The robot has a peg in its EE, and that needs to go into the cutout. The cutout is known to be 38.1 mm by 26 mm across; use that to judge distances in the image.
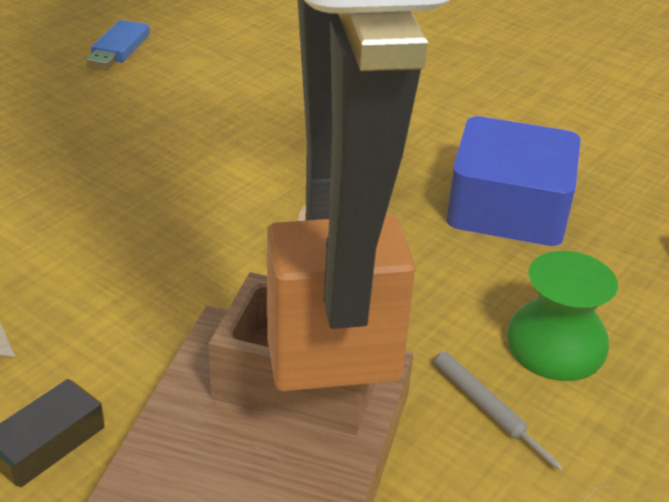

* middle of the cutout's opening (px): (302, 321)
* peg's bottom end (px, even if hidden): (333, 358)
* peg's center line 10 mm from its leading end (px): (335, 333)
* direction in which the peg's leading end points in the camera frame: [-0.04, 0.78, 0.62]
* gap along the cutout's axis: 6 mm
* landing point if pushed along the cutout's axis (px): (332, 374)
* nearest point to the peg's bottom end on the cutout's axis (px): (302, 306)
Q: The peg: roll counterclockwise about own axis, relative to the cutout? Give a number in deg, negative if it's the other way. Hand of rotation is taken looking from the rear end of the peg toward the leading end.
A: 25.7
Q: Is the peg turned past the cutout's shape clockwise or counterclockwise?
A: counterclockwise
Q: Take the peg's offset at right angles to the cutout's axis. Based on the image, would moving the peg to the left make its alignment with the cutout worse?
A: No
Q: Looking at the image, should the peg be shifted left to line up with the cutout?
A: Yes
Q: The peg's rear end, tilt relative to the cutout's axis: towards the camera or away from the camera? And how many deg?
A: 0.0 degrees
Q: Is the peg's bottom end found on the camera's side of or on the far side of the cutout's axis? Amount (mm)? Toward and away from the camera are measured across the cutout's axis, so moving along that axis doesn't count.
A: camera's side, 22 mm
